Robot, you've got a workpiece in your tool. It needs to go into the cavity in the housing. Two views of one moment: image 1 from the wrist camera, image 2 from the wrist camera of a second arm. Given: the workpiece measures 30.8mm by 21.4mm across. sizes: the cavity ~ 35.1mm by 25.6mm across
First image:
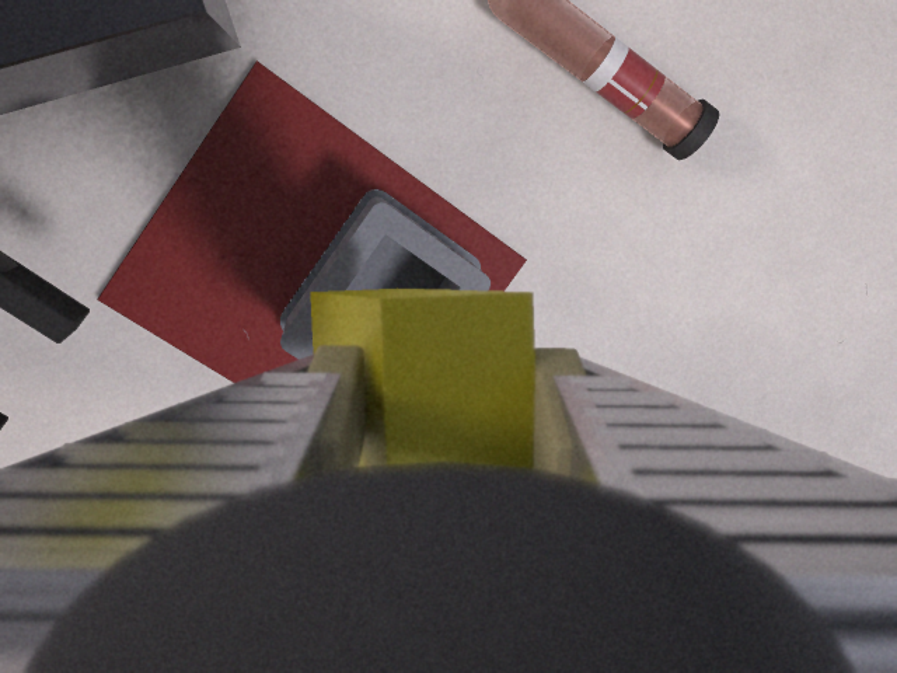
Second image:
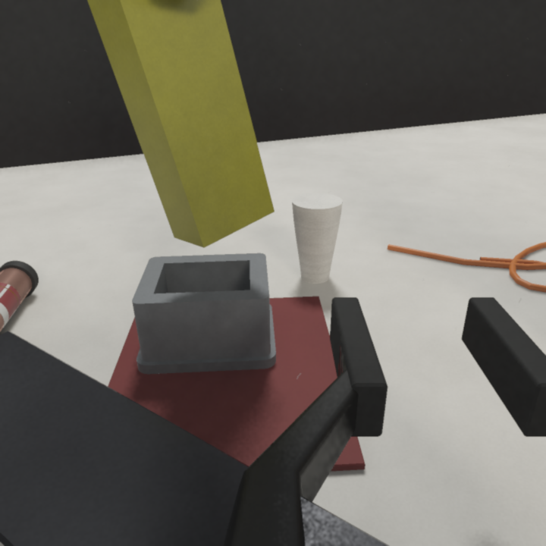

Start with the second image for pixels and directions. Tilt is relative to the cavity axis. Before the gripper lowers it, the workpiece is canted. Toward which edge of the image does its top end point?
Left
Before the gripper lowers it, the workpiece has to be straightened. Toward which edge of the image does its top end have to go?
Right
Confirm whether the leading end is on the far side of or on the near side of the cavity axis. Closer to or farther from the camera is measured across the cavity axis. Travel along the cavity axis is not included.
near side
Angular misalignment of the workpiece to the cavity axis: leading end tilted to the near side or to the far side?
near side
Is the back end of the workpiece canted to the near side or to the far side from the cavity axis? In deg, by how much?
far side, 2°
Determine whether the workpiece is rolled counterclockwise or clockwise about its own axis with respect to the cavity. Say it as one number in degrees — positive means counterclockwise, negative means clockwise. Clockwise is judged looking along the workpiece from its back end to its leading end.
+36
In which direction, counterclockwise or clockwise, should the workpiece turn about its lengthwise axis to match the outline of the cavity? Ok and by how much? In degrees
clockwise, 36°
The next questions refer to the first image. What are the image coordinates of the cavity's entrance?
(386, 312)
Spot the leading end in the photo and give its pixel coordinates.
(357, 352)
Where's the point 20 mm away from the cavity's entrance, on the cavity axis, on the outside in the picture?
(391, 329)
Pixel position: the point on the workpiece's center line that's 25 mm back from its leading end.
(376, 362)
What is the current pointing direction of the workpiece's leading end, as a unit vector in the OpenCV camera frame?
[-0.29, -0.04, 0.96]
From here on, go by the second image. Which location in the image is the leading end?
(224, 224)
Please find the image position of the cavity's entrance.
(204, 275)
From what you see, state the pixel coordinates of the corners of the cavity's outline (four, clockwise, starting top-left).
(164, 263), (249, 260), (250, 290), (153, 293)
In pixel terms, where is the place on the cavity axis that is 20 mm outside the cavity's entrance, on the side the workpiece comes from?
(200, 227)
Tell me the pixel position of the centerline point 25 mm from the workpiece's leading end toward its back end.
(203, 157)
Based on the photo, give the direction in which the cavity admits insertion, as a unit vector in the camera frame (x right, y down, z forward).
[0.01, 0.89, 0.46]
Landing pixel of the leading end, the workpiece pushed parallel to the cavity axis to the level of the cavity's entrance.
(227, 280)
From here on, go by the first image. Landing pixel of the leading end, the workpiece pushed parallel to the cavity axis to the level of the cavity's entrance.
(355, 331)
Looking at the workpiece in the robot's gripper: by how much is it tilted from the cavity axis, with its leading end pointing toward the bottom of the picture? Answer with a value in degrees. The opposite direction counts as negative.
+10
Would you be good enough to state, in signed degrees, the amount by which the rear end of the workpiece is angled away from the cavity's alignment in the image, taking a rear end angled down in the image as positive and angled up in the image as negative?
-10°
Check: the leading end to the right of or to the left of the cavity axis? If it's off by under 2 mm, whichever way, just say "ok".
left
